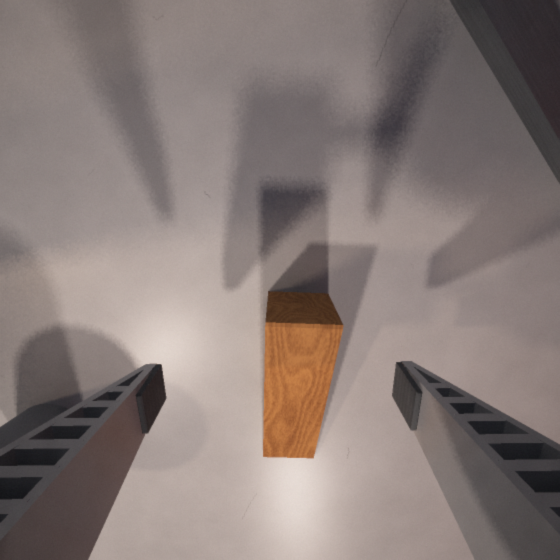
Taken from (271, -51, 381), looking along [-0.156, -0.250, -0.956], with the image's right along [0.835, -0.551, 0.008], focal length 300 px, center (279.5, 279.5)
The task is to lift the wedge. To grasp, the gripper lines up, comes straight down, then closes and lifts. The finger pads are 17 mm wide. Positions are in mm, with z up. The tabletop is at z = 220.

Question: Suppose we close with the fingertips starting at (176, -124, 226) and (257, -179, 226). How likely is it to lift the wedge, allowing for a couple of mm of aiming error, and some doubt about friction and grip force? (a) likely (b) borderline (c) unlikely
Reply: a
